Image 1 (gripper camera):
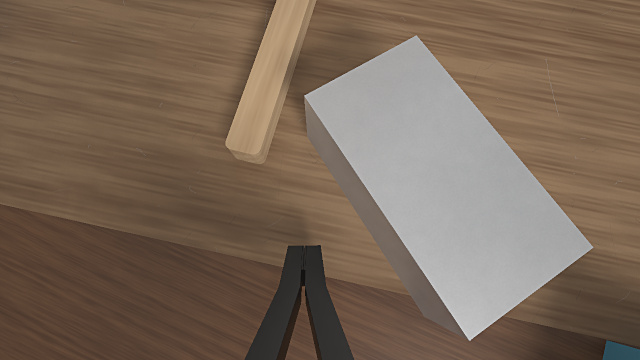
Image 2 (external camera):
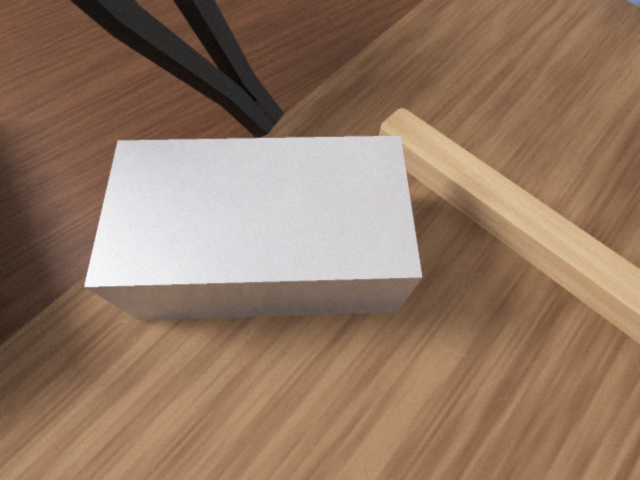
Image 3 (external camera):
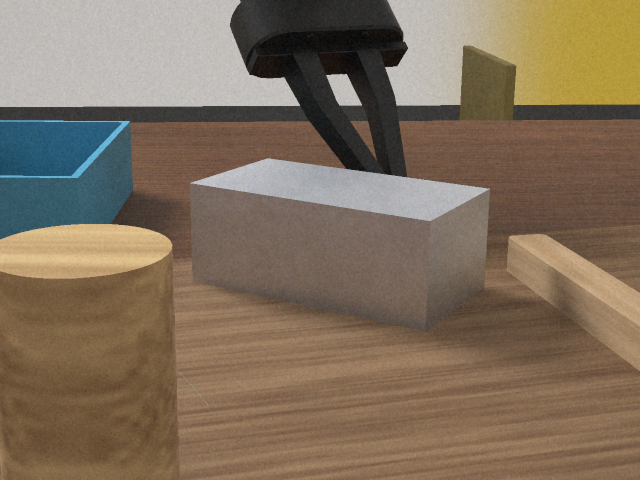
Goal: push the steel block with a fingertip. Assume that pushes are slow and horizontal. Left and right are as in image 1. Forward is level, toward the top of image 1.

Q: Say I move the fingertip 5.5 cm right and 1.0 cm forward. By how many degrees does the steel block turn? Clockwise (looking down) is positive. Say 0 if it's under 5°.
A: -20

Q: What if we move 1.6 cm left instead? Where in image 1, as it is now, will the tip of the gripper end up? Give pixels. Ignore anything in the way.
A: [273, 253]
